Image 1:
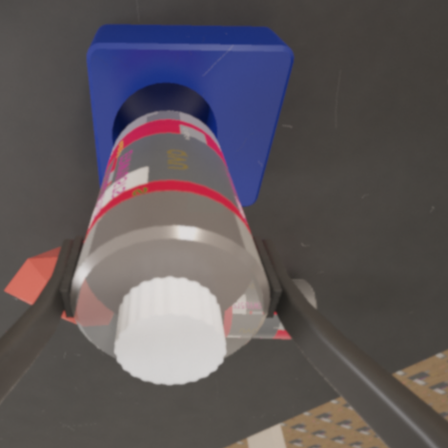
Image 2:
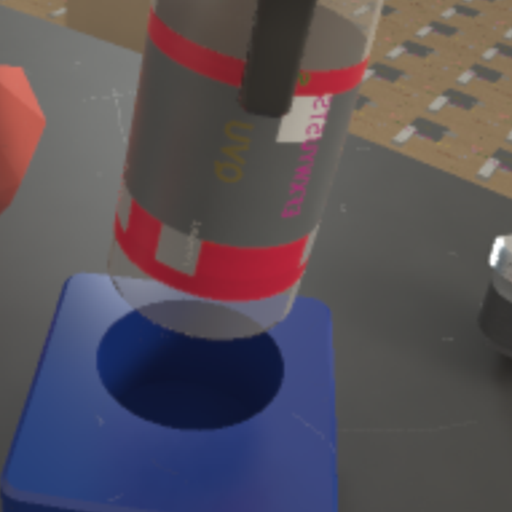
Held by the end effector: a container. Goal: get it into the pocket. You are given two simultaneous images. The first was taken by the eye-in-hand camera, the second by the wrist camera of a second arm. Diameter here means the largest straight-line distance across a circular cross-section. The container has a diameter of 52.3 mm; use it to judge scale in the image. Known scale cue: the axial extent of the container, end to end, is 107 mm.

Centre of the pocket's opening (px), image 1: [164, 138]
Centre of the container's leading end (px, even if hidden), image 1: [166, 168]
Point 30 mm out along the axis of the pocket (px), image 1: [166, 167]
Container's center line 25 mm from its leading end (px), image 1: [166, 192]
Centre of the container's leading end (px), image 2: [200, 279]
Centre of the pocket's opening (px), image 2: [190, 360]
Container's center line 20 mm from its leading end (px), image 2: [215, 219]
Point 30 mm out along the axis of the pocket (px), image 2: [200, 281]
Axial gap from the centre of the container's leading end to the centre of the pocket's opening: 0.0305 m
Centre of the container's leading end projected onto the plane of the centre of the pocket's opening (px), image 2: [190, 360]
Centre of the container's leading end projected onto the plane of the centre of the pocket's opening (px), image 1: [164, 138]

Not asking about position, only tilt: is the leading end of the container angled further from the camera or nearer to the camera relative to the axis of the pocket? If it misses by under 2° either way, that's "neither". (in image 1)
Further

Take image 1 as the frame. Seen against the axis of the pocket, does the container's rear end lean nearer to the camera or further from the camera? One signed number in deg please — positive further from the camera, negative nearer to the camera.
-7

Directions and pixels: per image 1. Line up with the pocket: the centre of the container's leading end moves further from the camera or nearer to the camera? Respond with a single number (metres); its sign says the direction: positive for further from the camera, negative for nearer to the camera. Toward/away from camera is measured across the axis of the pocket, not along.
0.0000
